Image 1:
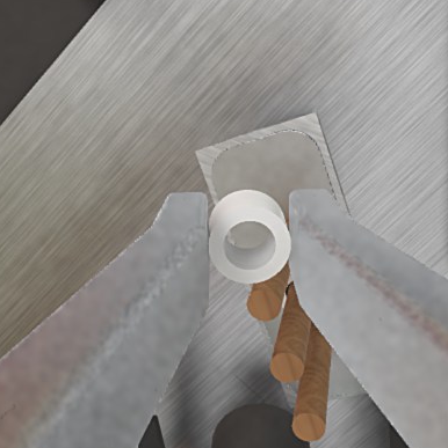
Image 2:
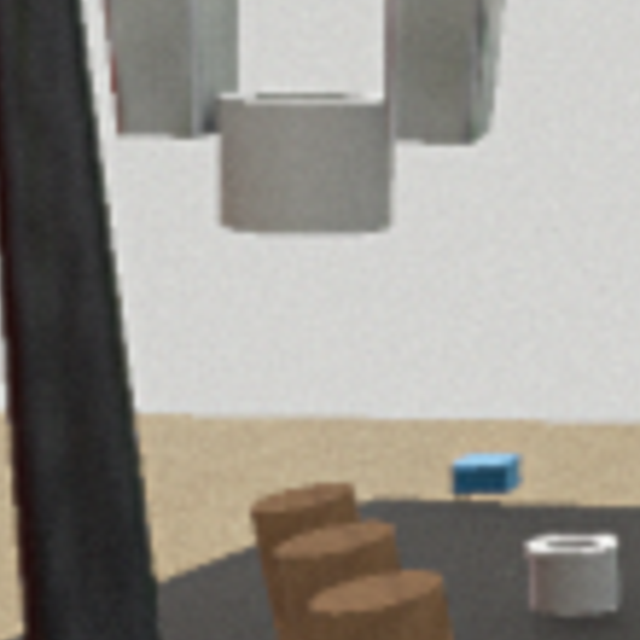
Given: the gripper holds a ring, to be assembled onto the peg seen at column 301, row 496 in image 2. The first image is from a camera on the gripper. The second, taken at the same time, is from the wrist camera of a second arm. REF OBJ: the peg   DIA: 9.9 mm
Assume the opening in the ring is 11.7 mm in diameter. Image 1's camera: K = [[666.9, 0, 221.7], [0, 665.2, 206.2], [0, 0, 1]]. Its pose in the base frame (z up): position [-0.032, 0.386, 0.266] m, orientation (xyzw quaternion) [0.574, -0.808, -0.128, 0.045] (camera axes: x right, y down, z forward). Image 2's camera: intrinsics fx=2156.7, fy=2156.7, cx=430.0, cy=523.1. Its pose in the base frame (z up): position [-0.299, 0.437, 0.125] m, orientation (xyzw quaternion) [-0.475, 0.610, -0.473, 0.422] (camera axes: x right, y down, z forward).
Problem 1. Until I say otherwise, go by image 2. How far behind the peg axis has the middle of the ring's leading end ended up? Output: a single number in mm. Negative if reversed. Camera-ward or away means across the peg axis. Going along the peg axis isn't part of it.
31

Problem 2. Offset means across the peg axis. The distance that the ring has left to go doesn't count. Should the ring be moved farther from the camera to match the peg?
No

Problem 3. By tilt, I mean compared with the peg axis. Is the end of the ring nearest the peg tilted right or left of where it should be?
left

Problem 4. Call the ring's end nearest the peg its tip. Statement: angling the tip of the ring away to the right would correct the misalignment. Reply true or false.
true

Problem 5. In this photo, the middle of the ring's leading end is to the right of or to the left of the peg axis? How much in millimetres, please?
6 mm right

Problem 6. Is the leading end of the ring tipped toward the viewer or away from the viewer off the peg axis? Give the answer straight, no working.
Away

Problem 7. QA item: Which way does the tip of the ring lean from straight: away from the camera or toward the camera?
The tip leans 3° away from the camera.
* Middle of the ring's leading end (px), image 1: [247, 225]
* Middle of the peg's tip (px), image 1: [263, 305]
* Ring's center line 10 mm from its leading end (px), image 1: [249, 240]
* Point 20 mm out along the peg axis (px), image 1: [253, 339]
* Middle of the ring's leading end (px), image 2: [305, 225]
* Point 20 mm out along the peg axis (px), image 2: [256, 285]
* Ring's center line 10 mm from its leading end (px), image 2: [305, 129]
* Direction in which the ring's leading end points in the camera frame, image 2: [-0.01, 0.97, 0.25]
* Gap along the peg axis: 22 mm
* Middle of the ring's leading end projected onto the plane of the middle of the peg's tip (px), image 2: [347, 430]
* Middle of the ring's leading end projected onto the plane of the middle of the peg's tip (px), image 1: [259, 199]

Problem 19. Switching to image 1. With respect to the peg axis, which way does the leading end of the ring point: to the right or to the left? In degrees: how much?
11° left

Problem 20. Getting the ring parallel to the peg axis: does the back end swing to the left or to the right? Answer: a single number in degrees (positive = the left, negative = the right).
11
